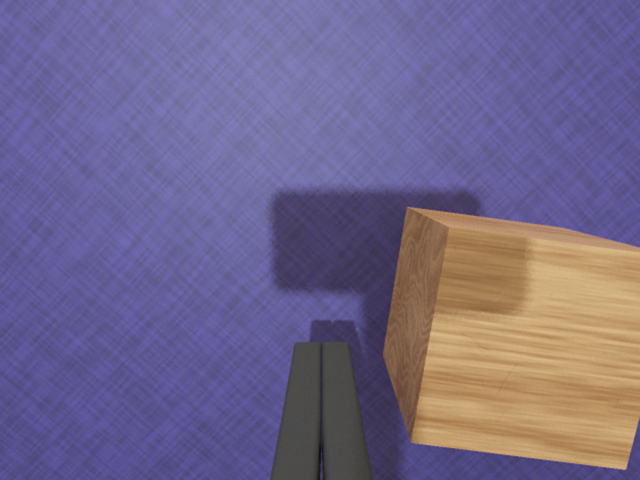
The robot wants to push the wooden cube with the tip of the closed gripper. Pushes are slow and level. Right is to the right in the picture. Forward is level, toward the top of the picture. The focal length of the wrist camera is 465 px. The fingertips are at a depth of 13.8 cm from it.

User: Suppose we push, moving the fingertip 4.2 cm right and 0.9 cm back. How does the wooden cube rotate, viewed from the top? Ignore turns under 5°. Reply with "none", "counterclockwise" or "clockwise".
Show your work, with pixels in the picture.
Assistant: The push goes from (321, 366) to (460, 396).
In the picture, it goes mostly right.
The center of mass is at (498, 317). Projected to the push's height, it's at (509, 326).
The push's line passes below the center of mass.
Pushing right, below the center of mass, turns it counterclockwise.
Answer: counterclockwise

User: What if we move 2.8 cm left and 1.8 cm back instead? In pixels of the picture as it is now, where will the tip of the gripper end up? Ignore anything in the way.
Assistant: (230, 422)

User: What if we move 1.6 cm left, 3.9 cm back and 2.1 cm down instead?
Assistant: (278, 445)
